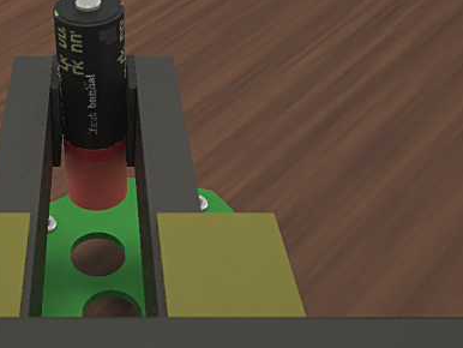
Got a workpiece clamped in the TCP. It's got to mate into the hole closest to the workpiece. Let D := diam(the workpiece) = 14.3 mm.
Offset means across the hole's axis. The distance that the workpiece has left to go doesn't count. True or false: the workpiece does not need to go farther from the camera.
False
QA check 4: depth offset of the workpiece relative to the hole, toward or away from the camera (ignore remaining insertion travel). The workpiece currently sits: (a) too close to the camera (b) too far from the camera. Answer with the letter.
a
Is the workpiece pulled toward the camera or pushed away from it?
pulled
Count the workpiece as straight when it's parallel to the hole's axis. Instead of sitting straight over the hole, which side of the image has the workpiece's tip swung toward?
Right
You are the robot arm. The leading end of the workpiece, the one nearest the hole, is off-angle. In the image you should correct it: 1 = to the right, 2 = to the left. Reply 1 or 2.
2
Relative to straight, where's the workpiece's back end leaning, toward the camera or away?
It's leaning away from the camera.
